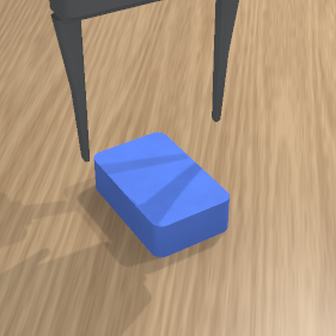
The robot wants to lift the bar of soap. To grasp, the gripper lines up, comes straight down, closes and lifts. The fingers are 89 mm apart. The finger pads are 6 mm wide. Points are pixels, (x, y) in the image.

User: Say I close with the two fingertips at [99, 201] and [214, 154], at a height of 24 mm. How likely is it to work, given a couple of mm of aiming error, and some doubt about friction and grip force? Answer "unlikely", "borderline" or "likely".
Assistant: borderline
